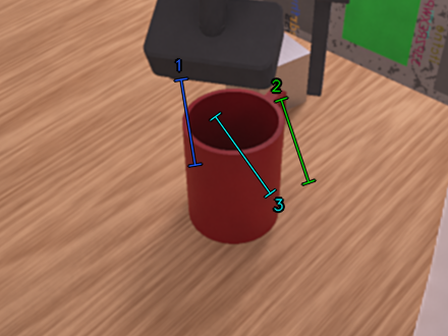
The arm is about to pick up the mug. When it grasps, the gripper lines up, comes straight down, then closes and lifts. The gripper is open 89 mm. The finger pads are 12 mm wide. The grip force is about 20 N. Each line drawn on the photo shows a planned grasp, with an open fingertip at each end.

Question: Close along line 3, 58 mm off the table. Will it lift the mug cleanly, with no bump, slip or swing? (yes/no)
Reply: yes
